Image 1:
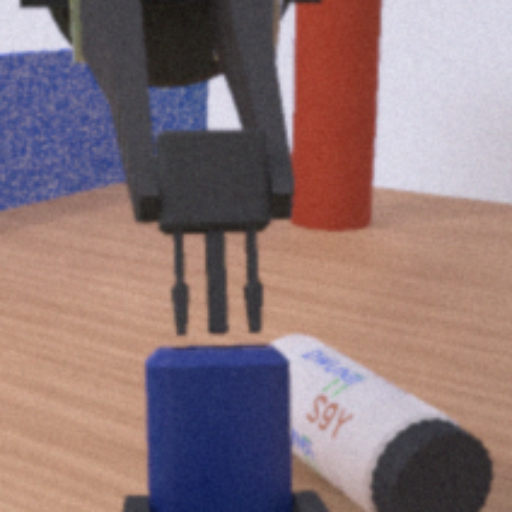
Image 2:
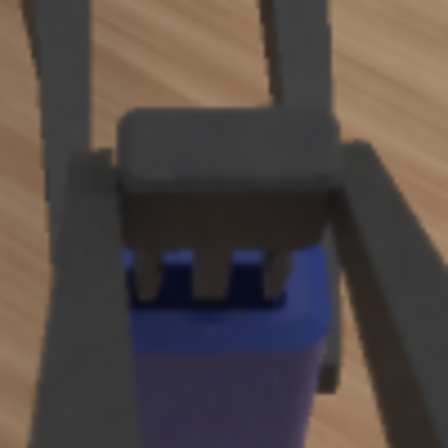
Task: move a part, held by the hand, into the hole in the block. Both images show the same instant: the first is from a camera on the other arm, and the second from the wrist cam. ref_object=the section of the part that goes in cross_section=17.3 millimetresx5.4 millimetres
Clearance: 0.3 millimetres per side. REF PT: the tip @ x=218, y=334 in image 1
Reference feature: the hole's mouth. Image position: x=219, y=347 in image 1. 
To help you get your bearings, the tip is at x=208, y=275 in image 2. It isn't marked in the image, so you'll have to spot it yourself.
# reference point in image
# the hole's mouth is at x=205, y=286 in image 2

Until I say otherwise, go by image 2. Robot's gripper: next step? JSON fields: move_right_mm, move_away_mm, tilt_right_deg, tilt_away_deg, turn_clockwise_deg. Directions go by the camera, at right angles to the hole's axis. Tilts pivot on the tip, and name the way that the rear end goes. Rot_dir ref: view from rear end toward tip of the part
{"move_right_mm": -0.1, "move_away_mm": -0.1, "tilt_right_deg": -1, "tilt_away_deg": 8, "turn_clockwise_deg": 0}
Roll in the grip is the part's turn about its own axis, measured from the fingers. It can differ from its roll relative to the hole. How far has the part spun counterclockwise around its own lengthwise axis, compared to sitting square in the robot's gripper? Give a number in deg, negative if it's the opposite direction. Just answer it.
-1.1
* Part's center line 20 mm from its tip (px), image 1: x=214, y=228
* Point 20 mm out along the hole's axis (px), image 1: x=217, y=241
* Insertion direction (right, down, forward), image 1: [0.03, 1.00, 0.05]
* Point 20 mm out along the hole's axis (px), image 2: x=213, y=199
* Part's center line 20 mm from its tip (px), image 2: x=218, y=212
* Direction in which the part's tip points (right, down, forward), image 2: [-0.02, 0.54, 0.84]
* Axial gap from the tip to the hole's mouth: 2.5 mm
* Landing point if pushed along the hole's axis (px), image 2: x=207, y=285
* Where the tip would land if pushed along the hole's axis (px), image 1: x=218, y=347
